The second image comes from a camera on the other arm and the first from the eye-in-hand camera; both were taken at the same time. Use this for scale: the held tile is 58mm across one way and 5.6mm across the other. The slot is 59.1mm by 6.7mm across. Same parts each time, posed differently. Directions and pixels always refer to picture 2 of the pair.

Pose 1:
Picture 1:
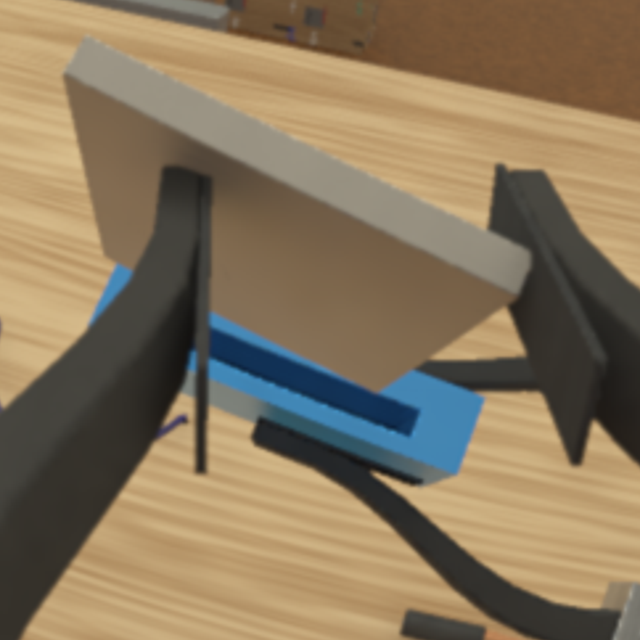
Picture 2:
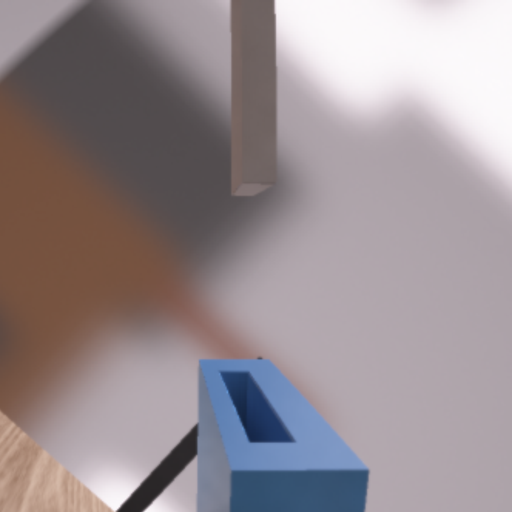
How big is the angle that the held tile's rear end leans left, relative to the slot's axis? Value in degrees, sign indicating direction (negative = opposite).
0

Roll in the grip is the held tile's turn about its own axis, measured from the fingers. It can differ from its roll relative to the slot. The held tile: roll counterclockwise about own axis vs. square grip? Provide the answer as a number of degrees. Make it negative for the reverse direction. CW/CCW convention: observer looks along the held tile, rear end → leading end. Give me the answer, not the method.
-26

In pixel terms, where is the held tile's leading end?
(249, 190)

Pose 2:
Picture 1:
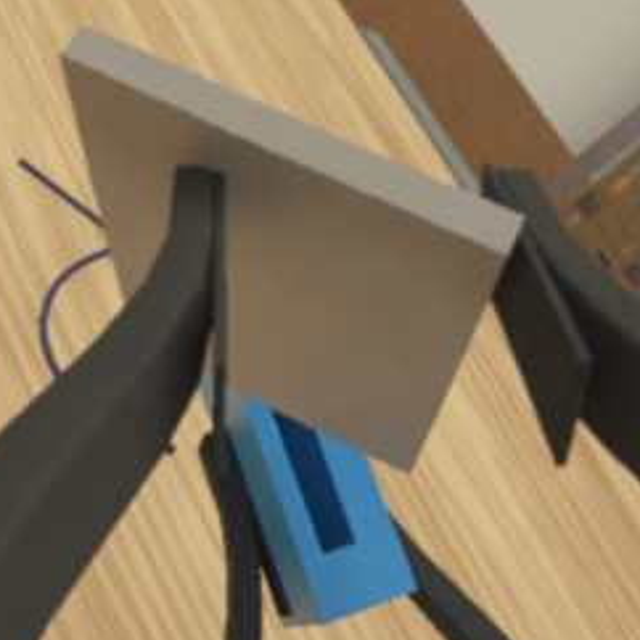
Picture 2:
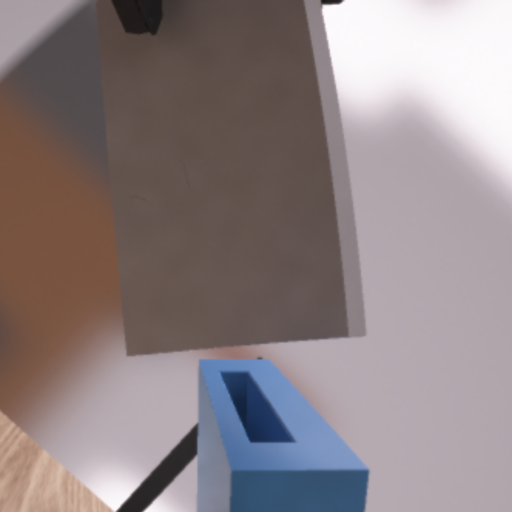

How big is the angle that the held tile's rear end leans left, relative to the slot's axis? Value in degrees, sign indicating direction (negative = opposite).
6

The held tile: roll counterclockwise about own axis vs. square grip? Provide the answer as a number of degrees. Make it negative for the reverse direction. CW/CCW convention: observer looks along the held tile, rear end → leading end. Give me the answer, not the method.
-29

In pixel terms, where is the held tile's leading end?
(230, 346)
